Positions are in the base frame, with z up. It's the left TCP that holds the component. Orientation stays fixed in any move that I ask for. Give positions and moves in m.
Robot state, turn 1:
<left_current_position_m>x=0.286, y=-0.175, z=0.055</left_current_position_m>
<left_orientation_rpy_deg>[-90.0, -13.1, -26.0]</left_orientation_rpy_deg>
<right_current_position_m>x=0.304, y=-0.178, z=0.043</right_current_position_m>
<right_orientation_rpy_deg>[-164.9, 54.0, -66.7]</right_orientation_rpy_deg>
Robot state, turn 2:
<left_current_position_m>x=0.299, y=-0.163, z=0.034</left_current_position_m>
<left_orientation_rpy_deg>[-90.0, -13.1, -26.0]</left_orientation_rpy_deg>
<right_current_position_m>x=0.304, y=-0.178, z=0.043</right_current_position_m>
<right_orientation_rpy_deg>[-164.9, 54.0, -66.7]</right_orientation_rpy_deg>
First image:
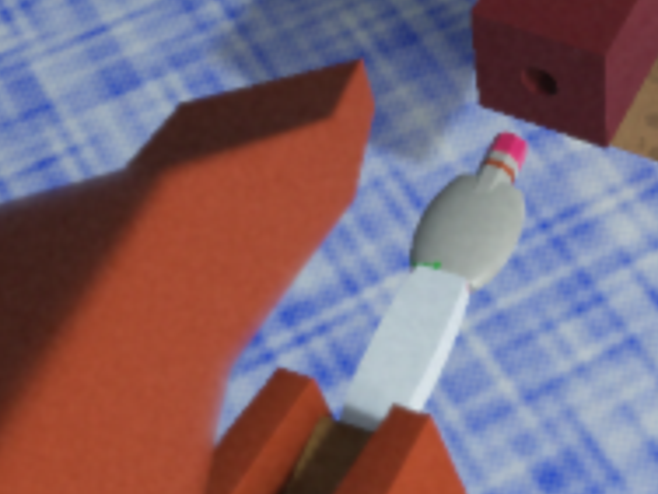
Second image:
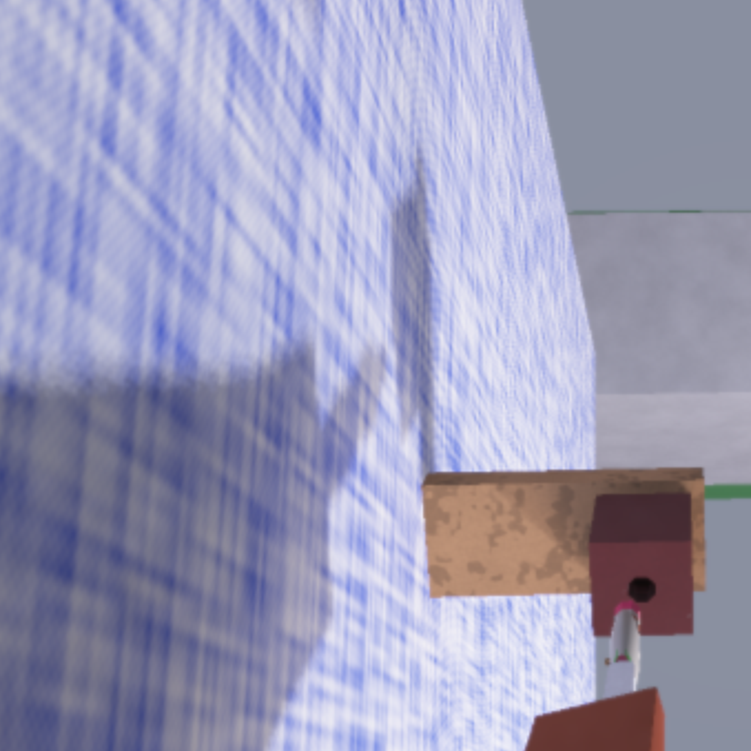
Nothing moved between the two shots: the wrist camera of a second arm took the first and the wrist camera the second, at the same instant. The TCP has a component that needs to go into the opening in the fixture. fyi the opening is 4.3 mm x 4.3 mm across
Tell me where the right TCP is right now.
x=0.304, y=-0.178, z=0.043
